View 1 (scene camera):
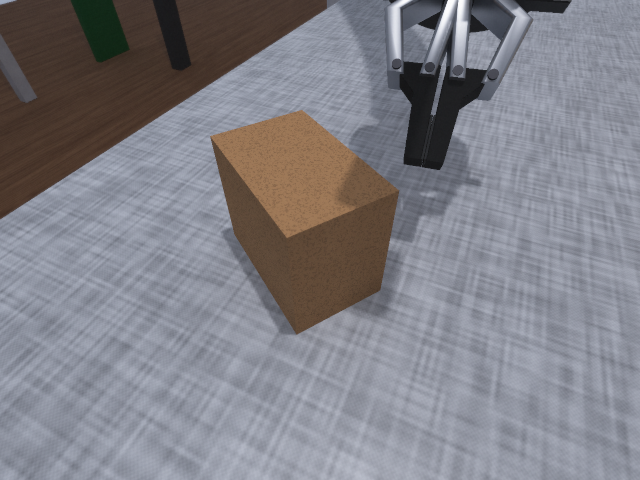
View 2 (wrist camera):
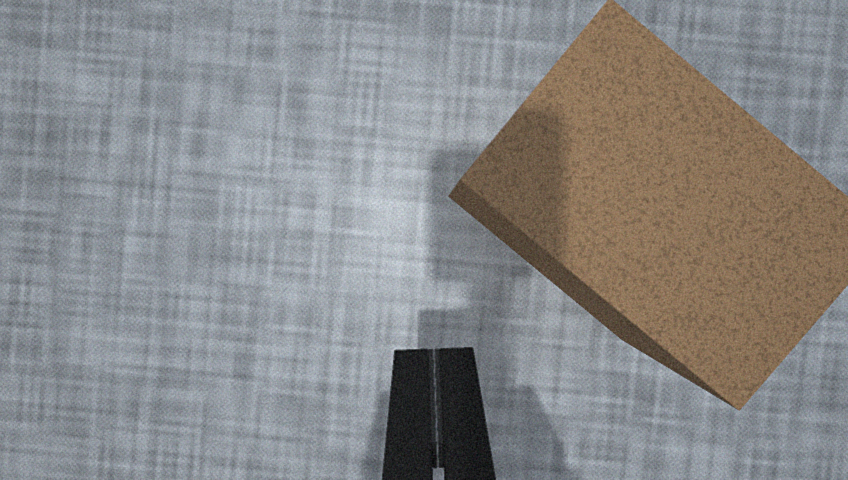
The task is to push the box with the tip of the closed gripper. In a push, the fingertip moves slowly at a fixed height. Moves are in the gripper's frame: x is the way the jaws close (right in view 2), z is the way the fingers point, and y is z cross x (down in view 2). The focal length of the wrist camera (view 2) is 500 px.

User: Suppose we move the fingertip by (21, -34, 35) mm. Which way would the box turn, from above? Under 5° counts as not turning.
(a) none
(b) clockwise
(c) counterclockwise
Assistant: b

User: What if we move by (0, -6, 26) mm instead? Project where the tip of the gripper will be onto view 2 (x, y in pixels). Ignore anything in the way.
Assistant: (430, 263)

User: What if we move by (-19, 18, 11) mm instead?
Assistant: (366, 363)
